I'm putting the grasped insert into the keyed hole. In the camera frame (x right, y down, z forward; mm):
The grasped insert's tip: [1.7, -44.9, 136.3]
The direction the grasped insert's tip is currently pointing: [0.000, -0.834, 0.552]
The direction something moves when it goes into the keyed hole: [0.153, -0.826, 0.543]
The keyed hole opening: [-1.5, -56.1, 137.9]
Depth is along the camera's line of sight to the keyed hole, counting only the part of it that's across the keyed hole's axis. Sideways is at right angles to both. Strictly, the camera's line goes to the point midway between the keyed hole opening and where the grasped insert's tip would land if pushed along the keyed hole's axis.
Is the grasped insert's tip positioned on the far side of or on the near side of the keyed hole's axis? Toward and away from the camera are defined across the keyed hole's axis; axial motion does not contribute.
Far side

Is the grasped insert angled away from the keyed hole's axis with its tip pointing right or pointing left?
Left

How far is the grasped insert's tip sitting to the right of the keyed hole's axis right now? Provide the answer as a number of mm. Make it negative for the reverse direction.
6

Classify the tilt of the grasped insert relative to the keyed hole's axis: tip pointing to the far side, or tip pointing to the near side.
Far side
